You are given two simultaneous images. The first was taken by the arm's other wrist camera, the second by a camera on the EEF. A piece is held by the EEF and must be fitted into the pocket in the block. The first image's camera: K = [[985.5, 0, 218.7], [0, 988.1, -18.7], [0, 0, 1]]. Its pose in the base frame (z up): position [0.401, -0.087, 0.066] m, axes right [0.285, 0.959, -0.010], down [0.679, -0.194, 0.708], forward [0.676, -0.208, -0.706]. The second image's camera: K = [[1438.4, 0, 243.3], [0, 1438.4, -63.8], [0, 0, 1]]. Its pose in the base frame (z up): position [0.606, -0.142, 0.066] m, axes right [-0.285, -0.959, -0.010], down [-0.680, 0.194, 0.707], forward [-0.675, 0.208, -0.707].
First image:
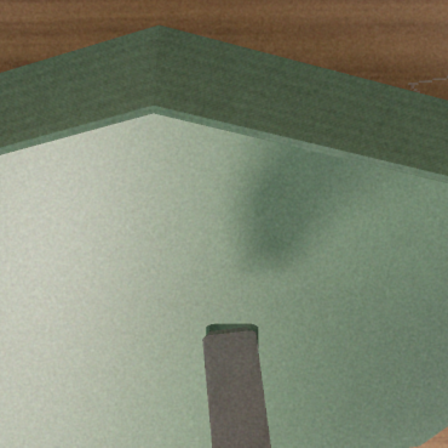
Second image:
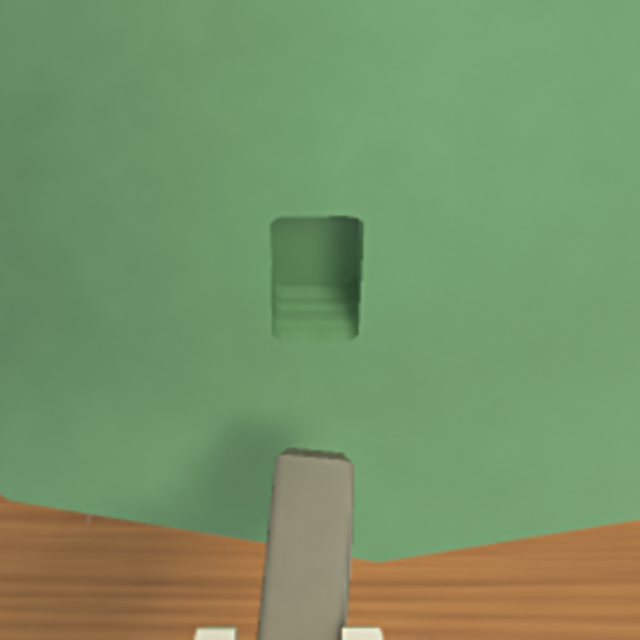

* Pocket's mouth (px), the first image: [233, 353]
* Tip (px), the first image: [230, 360]
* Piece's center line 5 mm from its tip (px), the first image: [235, 405]
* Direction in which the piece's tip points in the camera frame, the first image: [-0.10, -0.67, 0.74]
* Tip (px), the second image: [316, 488]
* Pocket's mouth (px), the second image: [316, 282]
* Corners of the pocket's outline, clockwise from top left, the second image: [268, 216], [365, 215], [358, 341], [272, 342]
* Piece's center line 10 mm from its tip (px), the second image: [305, 628]
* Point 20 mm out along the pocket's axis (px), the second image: [324, 567]
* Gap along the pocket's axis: 8 mm
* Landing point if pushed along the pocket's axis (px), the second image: [314, 390]
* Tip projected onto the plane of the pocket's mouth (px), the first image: [231, 293]

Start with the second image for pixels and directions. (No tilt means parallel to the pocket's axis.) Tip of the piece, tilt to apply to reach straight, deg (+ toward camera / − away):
-3°

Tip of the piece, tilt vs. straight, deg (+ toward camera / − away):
3°

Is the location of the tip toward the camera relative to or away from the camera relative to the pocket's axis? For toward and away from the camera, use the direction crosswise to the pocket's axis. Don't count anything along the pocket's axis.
Away

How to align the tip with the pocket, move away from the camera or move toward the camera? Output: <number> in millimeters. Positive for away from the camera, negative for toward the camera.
-16

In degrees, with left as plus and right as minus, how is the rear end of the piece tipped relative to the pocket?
+6°

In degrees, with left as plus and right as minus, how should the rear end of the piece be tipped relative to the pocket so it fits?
-6°
